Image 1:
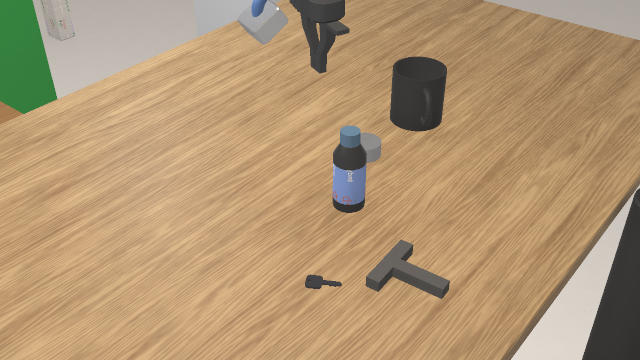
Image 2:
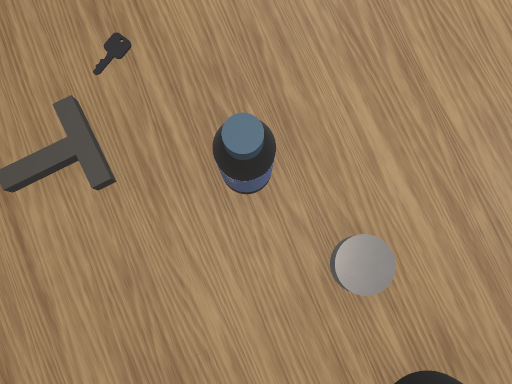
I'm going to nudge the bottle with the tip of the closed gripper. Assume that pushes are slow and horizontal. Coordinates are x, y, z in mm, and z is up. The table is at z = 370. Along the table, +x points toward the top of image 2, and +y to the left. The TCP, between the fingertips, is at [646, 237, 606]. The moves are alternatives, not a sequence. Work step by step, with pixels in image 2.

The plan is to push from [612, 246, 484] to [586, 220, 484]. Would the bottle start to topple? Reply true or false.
Center of mass: [245, 156]
Path: [211, 107] to [249, 144]
The push is 114 mm up, and the edge of the base is 24 mm past the center of mass.
Tipping takes table friction over about 0.2, and most tables have more.
Answer: true

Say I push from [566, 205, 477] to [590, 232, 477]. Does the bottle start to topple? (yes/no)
Center of mass: [245, 156]
Path: [270, 174] to [232, 140]
The push is 107 mm up, and the edge of the base is 24 mm past the center of mass.
Tipping takes table friction over about 0.2, and most tables have more.
Answer: yes
